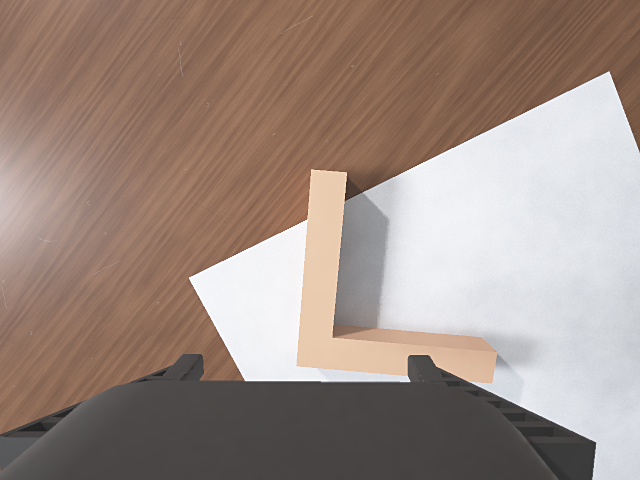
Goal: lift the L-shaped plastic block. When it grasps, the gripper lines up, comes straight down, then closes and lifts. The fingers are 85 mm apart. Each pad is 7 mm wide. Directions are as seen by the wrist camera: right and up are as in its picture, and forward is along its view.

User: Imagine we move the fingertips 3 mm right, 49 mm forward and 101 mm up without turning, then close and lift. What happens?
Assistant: The fingers miss it, and close on air.
